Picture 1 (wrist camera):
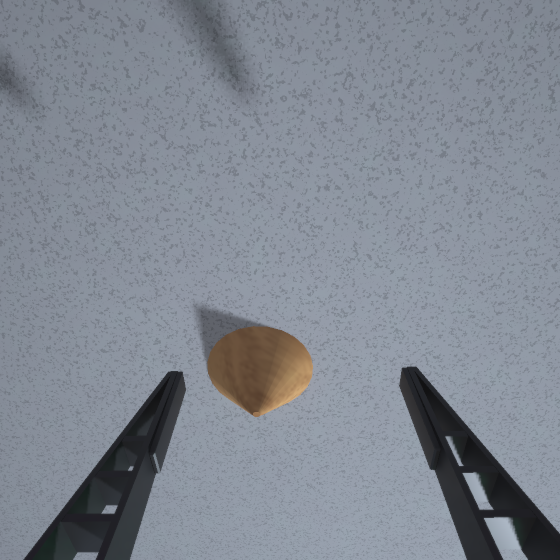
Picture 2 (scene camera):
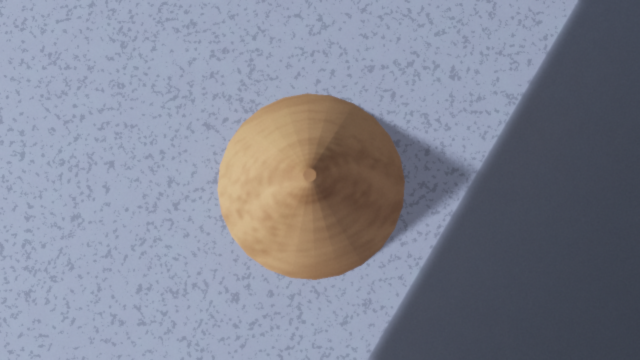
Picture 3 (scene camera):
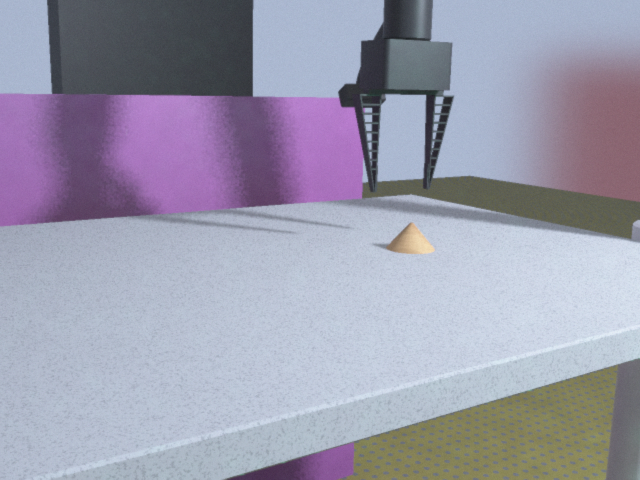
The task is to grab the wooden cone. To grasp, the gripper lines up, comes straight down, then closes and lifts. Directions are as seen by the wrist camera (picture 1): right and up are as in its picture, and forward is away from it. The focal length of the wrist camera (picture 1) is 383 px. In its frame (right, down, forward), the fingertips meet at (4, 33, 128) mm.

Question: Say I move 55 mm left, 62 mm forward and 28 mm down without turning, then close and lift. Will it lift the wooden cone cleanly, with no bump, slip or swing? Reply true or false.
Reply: false

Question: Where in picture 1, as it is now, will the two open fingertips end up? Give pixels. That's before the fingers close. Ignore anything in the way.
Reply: (105, 403) and (249, 401)
